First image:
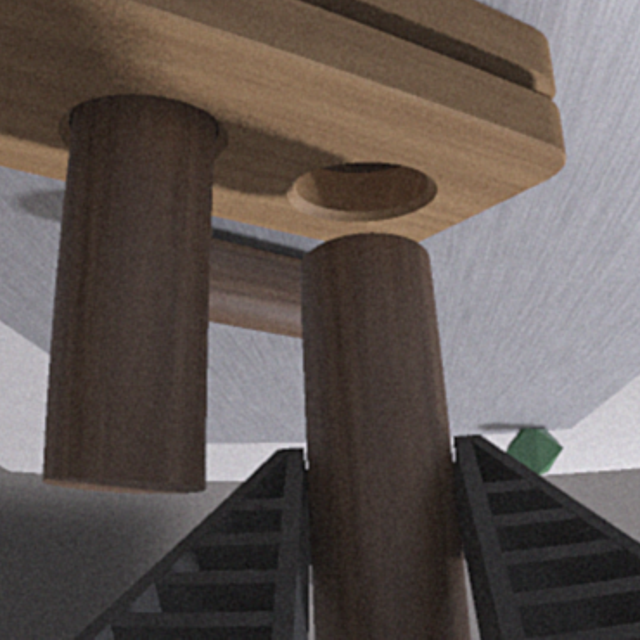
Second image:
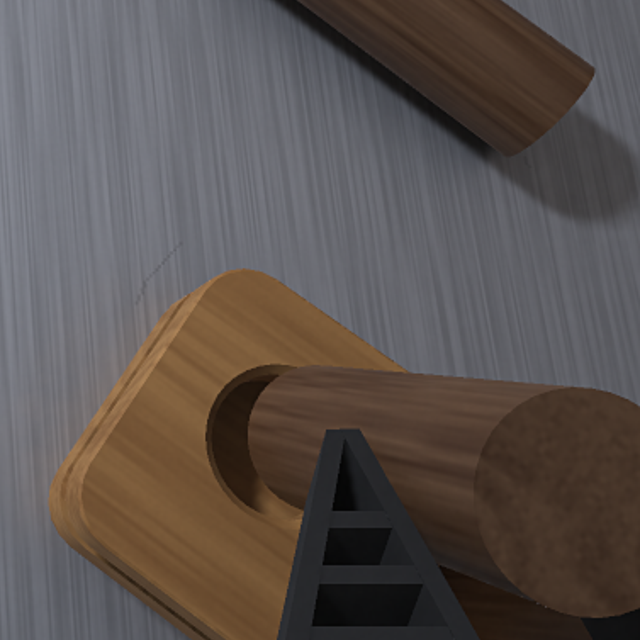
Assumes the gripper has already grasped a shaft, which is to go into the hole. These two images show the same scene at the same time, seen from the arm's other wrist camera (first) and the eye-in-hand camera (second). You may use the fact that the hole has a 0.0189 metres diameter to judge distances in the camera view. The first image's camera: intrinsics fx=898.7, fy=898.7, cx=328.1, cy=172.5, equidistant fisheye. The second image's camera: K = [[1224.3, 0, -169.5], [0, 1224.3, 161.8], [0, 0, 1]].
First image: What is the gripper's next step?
Tilt the shaft's tail end 2° left and 10° away from the camera, pivoting on its tip. Then slide it straight in.
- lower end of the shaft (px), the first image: (365, 266)
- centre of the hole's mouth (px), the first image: (362, 194)
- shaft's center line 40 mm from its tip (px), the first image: (386, 558)
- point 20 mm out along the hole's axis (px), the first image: (367, 331)
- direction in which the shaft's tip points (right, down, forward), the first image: [-0.05, -0.81, 0.58]
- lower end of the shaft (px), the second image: (320, 438)
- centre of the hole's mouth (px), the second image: (285, 445)
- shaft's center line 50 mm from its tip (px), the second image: (559, 494)
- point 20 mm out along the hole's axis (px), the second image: (352, 430)
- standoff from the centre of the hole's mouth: 10.9 mm
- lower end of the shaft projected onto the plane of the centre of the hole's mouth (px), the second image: (285, 446)
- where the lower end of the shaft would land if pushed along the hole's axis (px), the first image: (362, 193)
